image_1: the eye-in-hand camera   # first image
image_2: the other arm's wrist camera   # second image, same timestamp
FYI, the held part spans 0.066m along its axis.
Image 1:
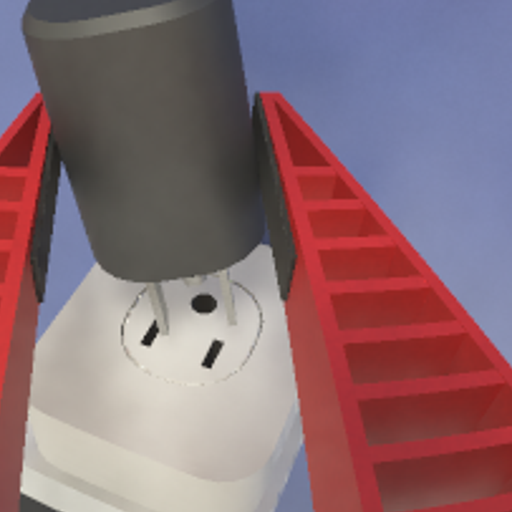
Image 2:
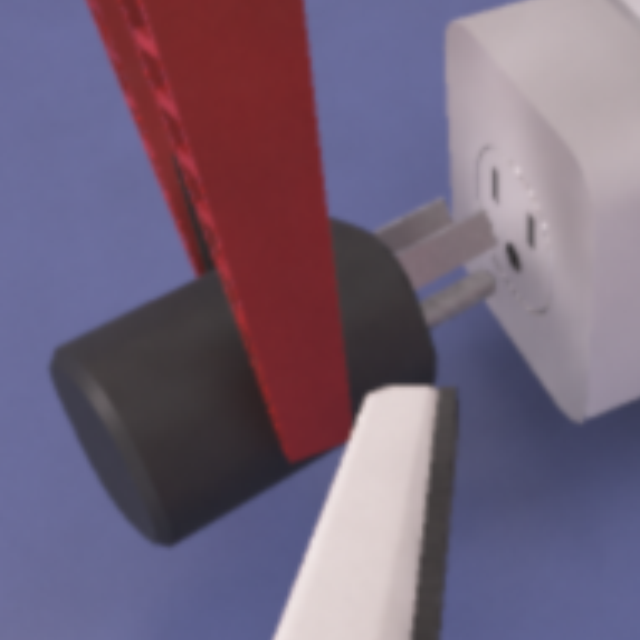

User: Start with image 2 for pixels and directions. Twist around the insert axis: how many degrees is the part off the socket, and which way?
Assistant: 26°, counterclockwise
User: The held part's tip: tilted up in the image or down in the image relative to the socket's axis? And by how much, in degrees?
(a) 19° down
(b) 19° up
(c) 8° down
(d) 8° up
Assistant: d
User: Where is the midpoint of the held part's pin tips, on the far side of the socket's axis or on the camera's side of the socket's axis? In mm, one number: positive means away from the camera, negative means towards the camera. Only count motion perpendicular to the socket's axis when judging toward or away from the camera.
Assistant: +1.1
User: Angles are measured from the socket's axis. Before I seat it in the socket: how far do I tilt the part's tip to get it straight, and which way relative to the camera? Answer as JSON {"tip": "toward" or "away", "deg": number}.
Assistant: {"tip": "toward", "deg": 8}
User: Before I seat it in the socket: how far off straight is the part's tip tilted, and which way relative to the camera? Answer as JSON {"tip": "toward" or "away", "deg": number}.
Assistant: {"tip": "away", "deg": 8}
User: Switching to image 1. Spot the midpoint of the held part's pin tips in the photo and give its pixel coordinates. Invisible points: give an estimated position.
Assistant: (196, 300)
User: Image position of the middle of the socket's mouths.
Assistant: (192, 324)
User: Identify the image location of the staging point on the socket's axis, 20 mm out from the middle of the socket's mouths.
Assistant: (194, 256)
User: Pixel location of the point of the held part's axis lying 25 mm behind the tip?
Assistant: (173, 200)
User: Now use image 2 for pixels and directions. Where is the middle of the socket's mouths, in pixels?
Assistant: (513, 231)
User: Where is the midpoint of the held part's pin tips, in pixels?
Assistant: (479, 248)
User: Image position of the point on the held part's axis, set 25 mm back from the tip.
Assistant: (348, 319)
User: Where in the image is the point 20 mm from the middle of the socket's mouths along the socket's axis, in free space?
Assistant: (399, 271)
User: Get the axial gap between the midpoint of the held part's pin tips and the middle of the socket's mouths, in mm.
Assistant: 6.1
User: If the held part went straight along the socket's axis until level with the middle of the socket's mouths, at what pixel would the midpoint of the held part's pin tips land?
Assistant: (512, 236)
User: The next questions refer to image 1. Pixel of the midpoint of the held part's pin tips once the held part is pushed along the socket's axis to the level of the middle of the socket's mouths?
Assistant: (195, 320)
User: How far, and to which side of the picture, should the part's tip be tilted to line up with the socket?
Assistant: 11° to the left
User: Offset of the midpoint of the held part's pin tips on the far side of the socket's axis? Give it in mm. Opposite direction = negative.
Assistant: +1.1
